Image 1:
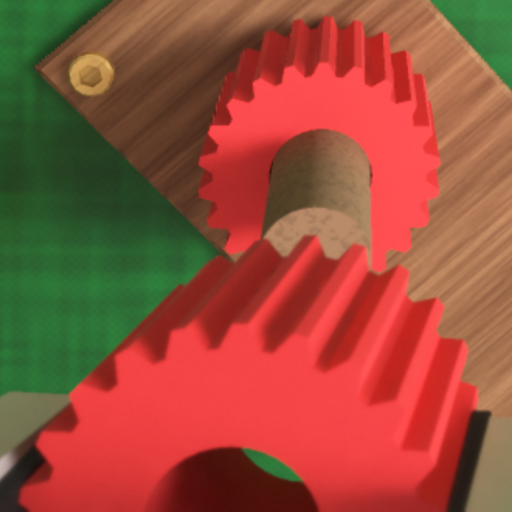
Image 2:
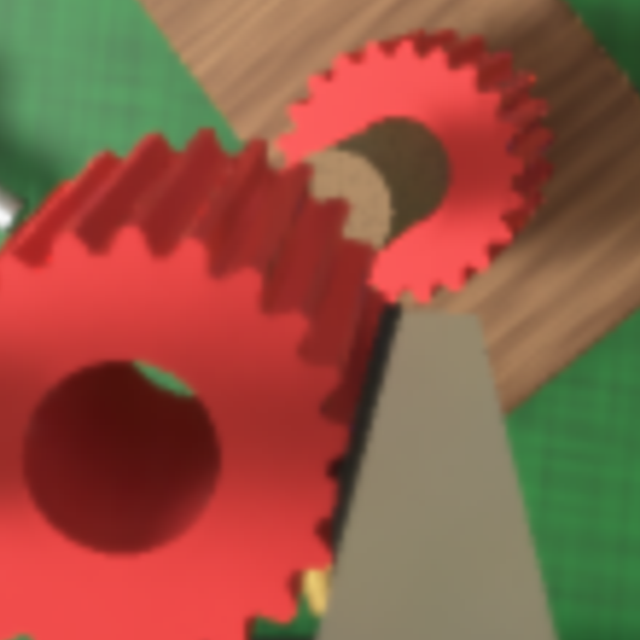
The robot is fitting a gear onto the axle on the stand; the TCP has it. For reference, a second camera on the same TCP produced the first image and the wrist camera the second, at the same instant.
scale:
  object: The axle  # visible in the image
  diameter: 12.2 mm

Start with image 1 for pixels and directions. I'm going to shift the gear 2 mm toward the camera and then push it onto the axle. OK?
No. That move goes the wrong way. Tilt the gear's rear end 11° right and 7° away from the camera, pivoting on its leading end. Shift the gear 2 mm away from the camera. Then slide it straight on.
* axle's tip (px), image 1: [314, 260]
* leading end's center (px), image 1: [303, 408]
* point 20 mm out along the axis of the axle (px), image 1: [308, 348]
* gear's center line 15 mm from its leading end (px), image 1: [259, 486]
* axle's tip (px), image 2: [332, 211]
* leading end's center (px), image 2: [199, 315]
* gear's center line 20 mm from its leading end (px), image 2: [133, 436]
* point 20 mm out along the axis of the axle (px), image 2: [263, 253]
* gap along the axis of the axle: 34 mm
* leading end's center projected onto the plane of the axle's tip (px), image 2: [331, 230]
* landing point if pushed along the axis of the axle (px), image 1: [315, 244]
